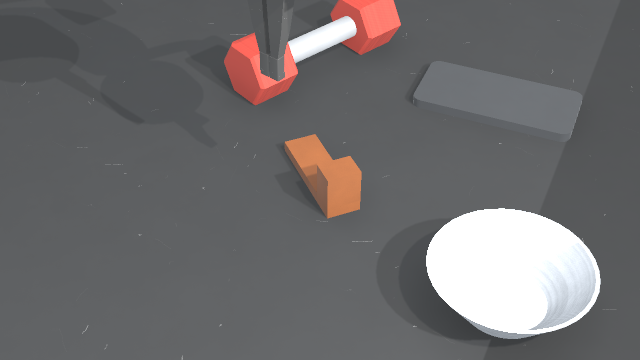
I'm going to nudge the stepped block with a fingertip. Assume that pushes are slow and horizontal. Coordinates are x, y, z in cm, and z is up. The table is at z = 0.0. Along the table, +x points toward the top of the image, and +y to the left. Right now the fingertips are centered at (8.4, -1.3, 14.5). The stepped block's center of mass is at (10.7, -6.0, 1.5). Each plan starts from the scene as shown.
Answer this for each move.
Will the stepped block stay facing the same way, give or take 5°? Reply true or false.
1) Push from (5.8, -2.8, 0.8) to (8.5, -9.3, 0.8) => false
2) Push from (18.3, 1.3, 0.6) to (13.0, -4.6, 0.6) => false
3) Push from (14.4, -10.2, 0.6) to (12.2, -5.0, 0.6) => false
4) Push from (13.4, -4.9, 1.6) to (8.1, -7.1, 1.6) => true
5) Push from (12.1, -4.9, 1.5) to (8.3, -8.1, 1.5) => true
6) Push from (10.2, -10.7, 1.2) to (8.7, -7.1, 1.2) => false
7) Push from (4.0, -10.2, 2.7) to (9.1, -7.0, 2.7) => true
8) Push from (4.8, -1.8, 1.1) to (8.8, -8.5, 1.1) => false
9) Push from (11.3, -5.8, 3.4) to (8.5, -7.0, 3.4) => true
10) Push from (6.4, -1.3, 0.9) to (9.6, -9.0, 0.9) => false
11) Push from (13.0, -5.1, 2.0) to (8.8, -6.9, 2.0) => true
